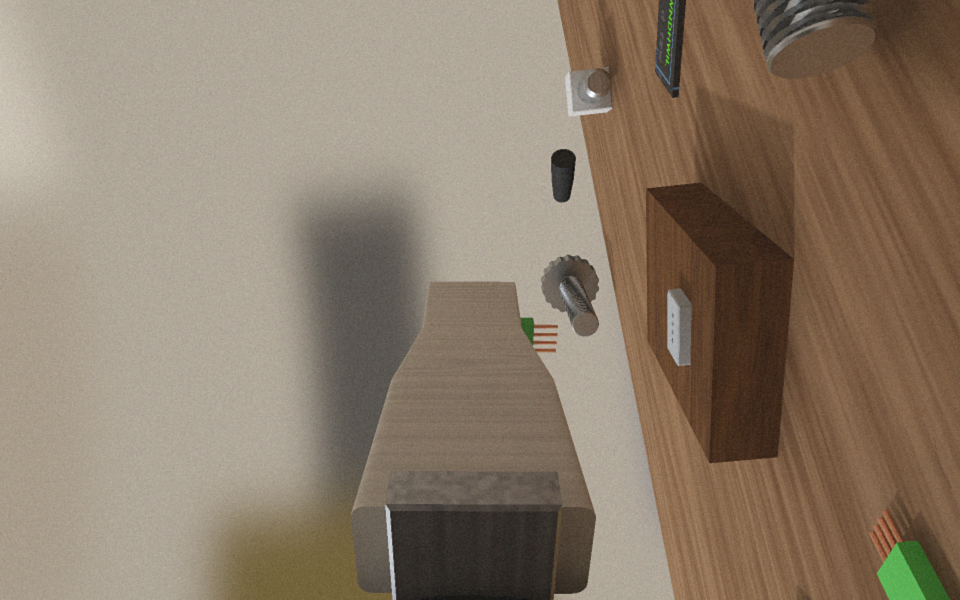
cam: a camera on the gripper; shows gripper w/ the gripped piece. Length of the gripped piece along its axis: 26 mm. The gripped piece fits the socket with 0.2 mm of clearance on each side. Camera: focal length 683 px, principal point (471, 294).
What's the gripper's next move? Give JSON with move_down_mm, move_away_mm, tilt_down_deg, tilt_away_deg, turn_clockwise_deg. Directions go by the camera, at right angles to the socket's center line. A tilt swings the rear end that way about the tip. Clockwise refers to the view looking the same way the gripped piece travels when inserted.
{"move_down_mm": 0.1, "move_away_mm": -0.2, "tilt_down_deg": 6, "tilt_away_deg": 3, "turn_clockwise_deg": -5}
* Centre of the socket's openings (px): (672, 327)
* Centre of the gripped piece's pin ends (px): (556, 338)
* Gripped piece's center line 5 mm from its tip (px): (538, 338)
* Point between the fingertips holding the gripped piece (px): (471, 327)
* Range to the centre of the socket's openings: 19.1 cm
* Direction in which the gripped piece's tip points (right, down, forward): [1.00, 0.00, 0.00]
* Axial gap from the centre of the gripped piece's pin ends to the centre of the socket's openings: 30.9 mm
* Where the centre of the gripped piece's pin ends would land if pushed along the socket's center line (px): (672, 327)
